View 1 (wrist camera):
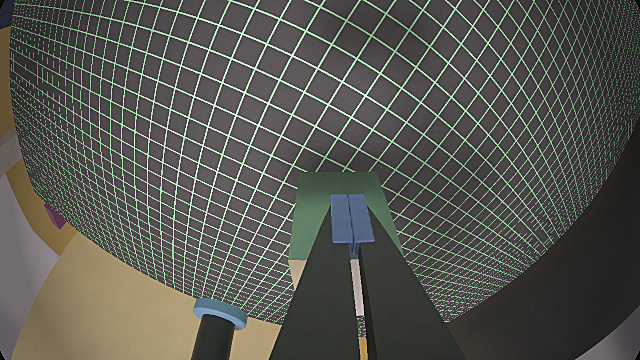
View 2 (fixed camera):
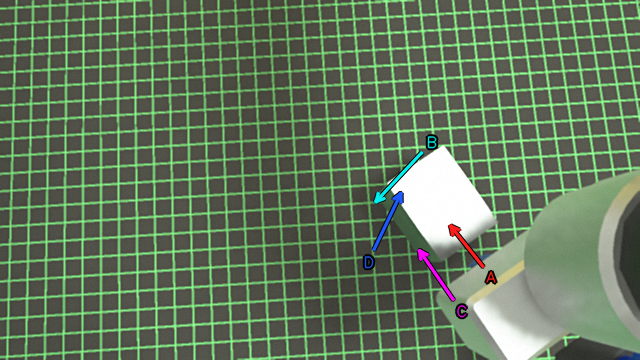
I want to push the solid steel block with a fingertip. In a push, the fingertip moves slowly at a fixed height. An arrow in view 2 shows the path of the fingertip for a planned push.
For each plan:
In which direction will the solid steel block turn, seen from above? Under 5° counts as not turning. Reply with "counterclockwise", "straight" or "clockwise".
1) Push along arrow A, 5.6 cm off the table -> straight
